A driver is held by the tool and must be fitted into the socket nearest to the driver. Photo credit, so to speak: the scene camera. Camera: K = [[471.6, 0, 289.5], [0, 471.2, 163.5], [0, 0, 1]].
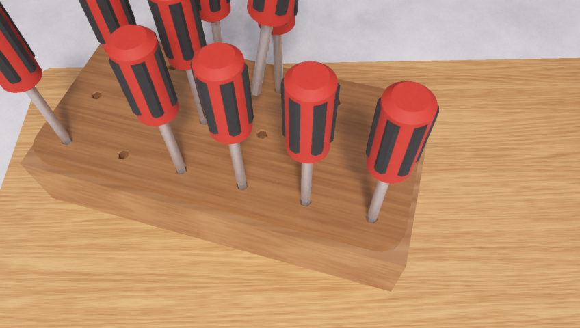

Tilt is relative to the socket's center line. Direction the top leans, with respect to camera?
Toward the camera.
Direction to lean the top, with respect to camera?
Away from the camera.
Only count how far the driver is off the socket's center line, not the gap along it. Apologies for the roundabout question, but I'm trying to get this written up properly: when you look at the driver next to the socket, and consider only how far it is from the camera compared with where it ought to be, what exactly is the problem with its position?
It's too far from the camera
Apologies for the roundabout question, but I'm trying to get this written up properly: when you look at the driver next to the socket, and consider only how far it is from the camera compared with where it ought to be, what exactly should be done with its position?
Move it closer to the camera
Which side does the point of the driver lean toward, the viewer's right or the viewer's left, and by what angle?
The viewer's left, 9.5°
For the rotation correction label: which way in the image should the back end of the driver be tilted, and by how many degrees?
Left, 9.5°
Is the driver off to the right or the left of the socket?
It's off to the left.
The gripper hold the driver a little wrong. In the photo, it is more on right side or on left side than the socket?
Left side
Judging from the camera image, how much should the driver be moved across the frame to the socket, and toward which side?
1 mm toward the right
